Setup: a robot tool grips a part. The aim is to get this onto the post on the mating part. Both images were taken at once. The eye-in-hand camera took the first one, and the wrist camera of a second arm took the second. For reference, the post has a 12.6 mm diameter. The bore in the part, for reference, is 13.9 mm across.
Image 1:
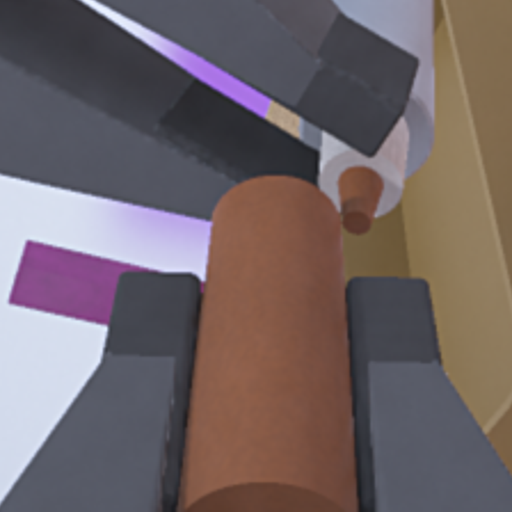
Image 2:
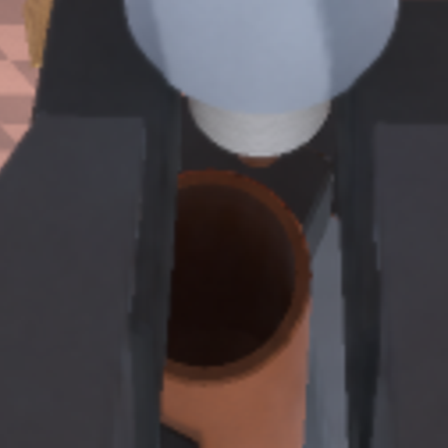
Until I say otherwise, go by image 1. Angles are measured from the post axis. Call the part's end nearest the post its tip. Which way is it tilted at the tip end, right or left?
left

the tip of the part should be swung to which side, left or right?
right

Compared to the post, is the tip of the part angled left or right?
Left.

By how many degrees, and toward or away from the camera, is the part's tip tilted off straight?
2 degrees, toward the camera.

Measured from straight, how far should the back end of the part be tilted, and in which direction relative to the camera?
2°, toward the camera

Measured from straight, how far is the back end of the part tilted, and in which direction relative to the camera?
2°, away from the camera

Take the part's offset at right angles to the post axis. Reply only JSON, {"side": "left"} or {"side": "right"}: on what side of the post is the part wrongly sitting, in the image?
{"side": "left"}
